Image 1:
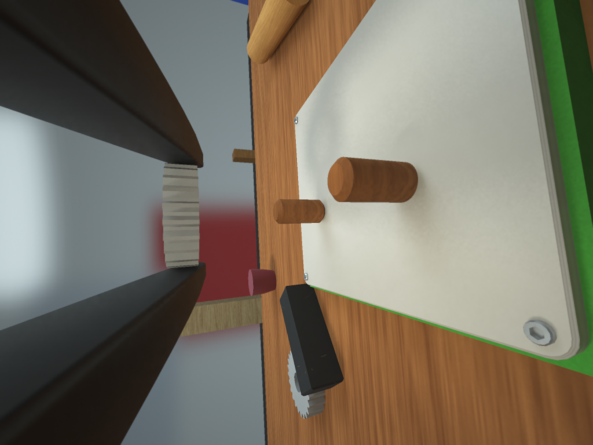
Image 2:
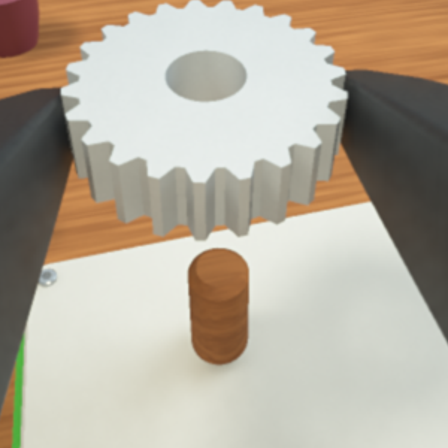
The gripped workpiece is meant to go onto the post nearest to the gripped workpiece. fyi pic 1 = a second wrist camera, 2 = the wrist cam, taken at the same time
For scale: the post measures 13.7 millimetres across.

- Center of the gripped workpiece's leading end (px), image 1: (197, 215)
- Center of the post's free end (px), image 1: (275, 211)
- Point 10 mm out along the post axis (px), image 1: (257, 211)
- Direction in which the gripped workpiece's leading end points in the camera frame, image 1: [0.91, -0.01, 0.40]
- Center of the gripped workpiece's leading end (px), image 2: (206, 130)
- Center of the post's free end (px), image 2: (218, 267)
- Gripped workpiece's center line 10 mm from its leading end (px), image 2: (206, 88)
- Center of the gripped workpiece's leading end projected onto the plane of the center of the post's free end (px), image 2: (210, 270)
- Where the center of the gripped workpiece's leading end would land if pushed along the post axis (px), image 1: (275, 214)
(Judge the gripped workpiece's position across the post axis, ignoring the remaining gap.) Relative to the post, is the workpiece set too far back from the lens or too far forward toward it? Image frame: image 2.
Too far forward toward the lens, 1 mm.
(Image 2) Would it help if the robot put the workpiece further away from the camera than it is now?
Yes
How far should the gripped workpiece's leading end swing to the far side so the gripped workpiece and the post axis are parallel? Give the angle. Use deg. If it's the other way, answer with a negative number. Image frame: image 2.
-3
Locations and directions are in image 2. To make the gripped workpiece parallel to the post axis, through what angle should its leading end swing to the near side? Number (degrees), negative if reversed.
3
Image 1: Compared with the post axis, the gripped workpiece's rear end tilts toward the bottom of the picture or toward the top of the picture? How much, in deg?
Up, 1 degree
